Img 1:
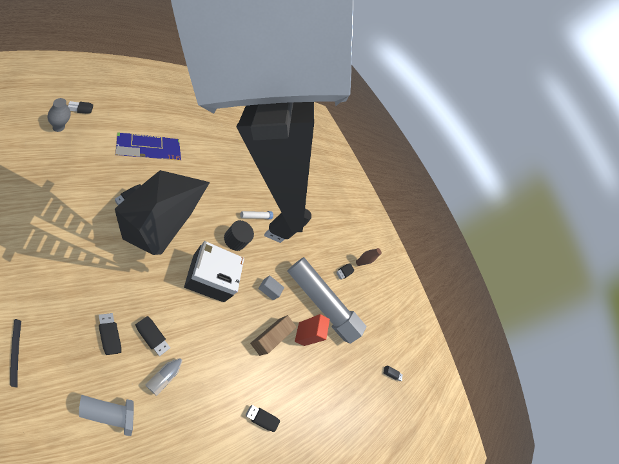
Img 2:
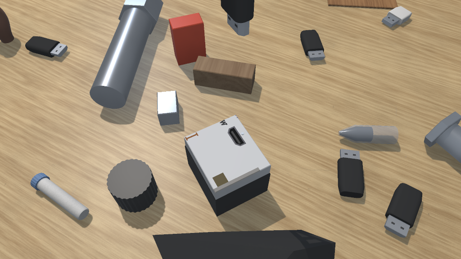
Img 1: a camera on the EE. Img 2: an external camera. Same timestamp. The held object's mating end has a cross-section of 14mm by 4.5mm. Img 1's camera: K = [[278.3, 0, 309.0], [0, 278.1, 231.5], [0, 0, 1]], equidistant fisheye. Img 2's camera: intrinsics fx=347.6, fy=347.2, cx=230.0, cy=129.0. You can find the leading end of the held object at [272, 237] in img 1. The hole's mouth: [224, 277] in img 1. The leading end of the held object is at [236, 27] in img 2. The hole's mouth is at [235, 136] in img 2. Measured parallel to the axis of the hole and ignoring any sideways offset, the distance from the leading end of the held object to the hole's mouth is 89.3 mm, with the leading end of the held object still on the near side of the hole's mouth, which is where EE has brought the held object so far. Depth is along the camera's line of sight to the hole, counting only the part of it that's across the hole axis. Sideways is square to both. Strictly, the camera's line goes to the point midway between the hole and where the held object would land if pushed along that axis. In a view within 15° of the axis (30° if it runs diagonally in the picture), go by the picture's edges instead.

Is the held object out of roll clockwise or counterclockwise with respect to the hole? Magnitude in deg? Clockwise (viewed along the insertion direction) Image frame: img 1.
Counterclockwise, 2 deg
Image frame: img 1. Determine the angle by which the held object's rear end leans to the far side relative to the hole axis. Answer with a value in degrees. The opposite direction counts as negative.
1
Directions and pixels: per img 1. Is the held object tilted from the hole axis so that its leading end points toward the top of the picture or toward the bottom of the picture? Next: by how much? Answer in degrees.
0 deg
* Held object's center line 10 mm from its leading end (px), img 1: [279, 230]
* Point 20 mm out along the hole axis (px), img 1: [232, 270]
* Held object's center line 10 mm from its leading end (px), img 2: [236, 9]
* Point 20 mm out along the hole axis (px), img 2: [236, 118]
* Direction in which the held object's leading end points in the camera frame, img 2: [0.01, 0.57, 0.82]
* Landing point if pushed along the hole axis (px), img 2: [234, 135]
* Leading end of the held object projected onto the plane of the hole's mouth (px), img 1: [225, 278]
